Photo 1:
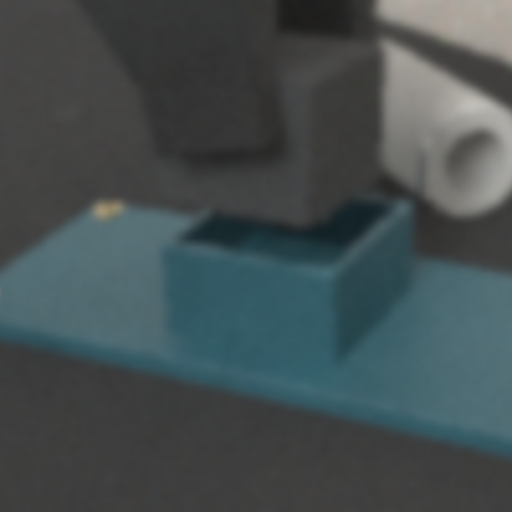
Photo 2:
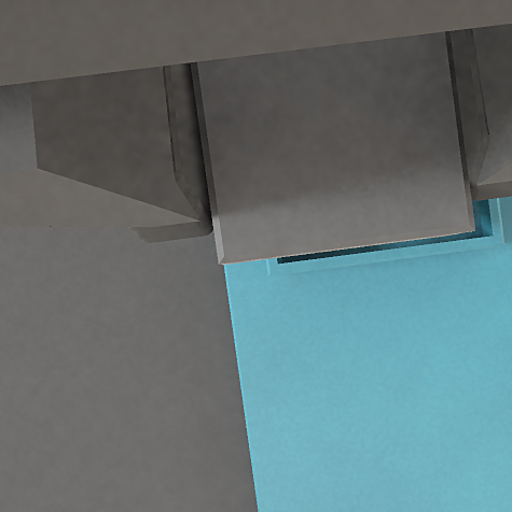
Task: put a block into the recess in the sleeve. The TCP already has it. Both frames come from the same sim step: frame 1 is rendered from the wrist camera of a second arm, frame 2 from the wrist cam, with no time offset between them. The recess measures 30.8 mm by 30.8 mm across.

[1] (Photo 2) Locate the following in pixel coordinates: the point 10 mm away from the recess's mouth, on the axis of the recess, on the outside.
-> (373, 133)

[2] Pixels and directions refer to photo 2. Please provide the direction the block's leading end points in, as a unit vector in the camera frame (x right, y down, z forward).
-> [-0.12, -0.04, 0.99]

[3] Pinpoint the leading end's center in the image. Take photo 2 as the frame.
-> (320, 142)

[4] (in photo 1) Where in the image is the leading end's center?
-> (270, 191)

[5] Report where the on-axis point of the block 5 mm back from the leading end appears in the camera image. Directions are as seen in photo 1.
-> (271, 164)

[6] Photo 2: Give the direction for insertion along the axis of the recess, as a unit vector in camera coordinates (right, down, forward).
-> [-0.05, -0.04, 1.00]

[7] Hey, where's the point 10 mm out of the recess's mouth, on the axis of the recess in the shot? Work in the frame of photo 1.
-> (288, 170)

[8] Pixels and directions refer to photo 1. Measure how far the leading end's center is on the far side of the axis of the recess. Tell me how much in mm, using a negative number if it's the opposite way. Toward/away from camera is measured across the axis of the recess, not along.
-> -6

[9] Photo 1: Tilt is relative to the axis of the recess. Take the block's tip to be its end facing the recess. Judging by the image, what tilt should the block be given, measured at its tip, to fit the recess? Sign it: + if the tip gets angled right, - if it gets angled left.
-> 2°

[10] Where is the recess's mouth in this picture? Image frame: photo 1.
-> (289, 221)

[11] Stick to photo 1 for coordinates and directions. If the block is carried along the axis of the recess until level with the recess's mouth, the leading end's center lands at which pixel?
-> (272, 236)

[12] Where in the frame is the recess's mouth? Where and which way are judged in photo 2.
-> (371, 141)

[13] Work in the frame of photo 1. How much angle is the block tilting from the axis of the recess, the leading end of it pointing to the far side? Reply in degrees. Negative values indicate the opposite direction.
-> -3

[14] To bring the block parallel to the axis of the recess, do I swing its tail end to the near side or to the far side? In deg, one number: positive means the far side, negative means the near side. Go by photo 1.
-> -3

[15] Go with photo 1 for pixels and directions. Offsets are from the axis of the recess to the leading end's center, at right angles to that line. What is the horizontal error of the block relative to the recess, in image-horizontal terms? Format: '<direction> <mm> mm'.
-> left 3 mm

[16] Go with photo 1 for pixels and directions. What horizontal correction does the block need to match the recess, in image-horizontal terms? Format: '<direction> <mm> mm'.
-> right 3 mm

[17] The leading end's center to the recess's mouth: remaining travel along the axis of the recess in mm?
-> 9 mm

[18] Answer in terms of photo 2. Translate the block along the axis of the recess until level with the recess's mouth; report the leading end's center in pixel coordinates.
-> (322, 149)

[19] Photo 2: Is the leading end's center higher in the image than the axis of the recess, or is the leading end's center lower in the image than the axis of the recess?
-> lower

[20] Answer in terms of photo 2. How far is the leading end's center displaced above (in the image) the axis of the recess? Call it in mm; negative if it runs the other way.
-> -1

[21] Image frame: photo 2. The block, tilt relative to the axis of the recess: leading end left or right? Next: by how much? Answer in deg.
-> left, 4 degrees
